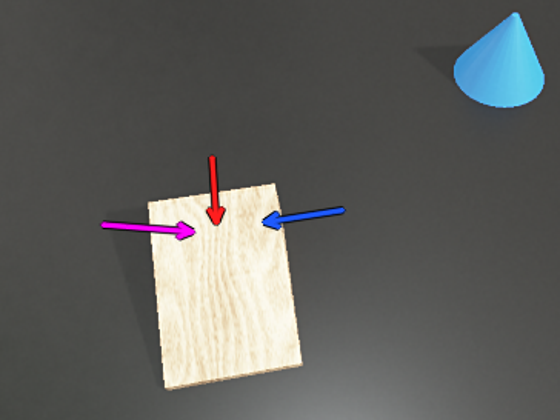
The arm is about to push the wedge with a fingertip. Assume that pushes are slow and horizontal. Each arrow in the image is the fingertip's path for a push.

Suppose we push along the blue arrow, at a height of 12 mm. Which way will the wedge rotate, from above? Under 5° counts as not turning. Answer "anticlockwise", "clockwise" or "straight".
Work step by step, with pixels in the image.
The push goes from (342, 210) to (265, 222).
In the image, it goes mostly left.
The center of mass is at (224, 266). Projected to the push's height, it's at (221, 260).
The push's line passes above the center of mass.
Pushing left, above the center of mass, turns it counterclockwise.
Answer: anticlockwise
